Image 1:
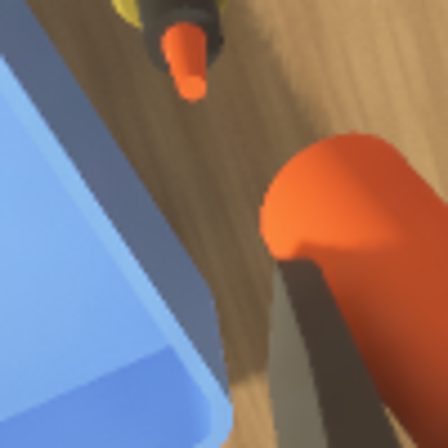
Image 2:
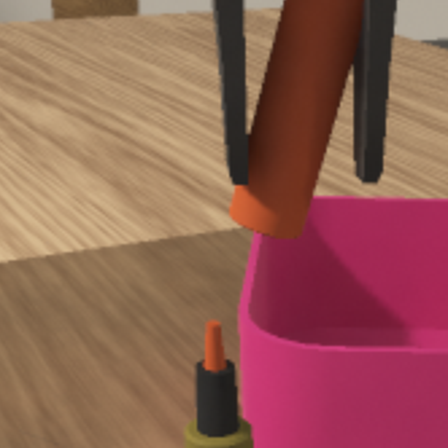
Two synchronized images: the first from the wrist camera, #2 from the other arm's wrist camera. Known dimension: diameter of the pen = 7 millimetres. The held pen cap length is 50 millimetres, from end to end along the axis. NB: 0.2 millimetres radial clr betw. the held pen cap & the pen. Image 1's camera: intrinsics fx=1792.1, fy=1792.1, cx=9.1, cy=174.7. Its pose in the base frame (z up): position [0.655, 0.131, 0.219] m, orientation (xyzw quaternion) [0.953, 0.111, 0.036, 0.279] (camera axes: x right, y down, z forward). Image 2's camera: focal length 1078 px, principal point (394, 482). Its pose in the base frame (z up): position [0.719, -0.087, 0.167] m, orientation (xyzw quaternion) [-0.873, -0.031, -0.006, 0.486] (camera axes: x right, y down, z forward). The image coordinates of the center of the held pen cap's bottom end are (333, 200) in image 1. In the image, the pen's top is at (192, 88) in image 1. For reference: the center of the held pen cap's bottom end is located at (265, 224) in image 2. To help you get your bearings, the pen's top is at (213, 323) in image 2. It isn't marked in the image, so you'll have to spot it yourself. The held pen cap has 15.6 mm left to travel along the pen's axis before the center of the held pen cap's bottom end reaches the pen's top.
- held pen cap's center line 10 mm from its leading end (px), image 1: (399, 280)
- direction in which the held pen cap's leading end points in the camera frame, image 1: [-0.29, -0.51, 0.81]
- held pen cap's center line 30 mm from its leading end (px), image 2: (322, 18)
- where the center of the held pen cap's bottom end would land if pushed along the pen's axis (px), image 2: (267, 321)
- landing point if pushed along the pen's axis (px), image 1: (301, 88)
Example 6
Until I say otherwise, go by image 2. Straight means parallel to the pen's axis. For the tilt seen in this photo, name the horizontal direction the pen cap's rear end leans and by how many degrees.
Right, 16°
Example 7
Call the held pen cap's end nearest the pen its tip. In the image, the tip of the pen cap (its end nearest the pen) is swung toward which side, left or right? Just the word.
left
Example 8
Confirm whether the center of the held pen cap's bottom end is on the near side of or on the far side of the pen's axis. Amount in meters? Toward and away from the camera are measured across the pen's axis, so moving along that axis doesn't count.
far side, 0.0004 m
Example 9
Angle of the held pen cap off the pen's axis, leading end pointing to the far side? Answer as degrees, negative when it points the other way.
-1
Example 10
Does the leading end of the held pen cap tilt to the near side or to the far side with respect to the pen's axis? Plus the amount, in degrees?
near side, 1°
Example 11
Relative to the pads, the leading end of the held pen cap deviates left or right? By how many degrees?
left, 16°
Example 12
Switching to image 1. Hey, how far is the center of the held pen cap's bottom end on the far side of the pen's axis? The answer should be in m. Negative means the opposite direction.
0.0023
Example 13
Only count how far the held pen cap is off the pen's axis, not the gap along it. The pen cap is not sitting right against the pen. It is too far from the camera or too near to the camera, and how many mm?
Too far from the camera, by 2.3 mm.
